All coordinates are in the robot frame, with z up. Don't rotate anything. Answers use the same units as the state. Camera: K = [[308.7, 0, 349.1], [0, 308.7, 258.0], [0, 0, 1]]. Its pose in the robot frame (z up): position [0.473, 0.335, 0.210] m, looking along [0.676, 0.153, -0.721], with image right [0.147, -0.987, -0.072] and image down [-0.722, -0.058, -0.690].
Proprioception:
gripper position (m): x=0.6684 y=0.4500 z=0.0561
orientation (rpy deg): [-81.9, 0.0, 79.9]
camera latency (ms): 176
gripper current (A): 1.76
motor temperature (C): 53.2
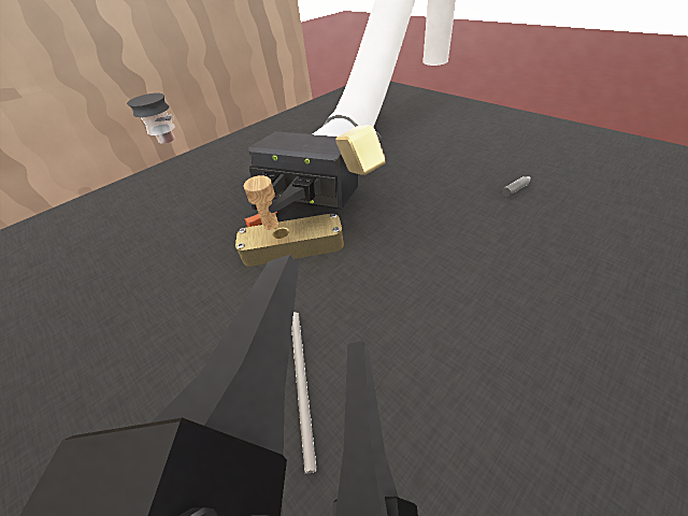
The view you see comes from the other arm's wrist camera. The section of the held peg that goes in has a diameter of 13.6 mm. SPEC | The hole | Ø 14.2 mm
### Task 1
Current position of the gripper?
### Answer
x=0.6684 y=0.4500 z=0.0561
